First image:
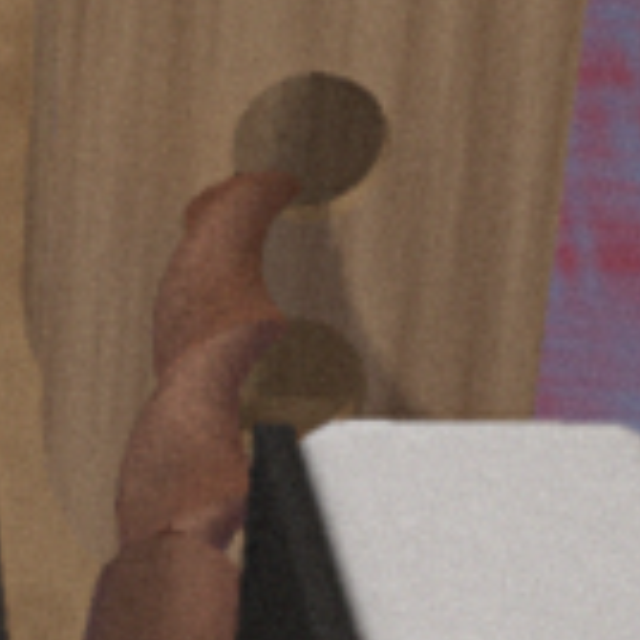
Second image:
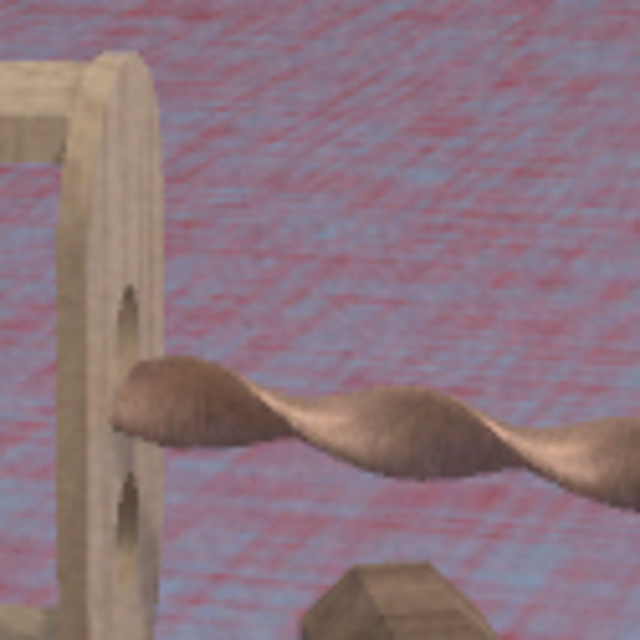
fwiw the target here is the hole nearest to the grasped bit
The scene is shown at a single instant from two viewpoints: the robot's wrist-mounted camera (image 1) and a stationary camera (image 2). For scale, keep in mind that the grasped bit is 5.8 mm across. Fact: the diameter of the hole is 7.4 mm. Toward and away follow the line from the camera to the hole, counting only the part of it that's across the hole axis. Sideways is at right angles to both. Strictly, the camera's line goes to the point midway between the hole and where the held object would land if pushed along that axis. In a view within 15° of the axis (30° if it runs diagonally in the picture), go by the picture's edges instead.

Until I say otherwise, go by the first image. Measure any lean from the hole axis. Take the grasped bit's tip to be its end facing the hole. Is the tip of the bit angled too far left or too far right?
Too far right
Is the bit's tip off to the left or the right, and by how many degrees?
The right, 11°
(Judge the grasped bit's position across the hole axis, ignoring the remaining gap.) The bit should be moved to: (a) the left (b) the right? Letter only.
b
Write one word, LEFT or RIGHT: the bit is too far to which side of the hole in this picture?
LEFT
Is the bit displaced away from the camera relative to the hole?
Yes
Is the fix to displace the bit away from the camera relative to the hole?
No
